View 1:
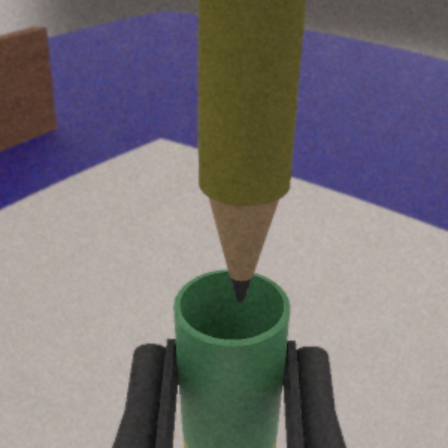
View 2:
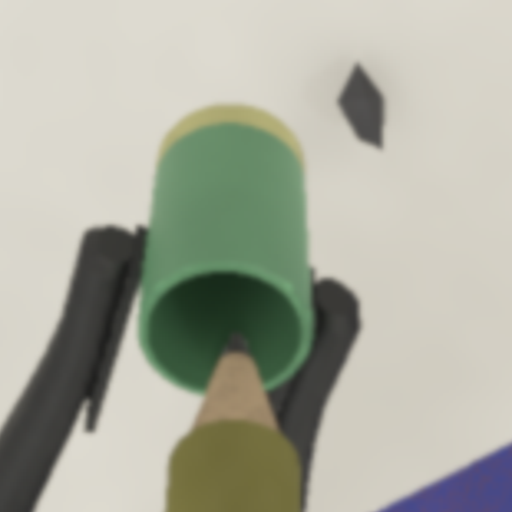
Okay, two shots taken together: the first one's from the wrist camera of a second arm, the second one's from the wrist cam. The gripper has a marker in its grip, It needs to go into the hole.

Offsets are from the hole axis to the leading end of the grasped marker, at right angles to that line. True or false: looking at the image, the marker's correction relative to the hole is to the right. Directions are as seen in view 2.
False
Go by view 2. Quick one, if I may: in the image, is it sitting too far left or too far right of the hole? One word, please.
right
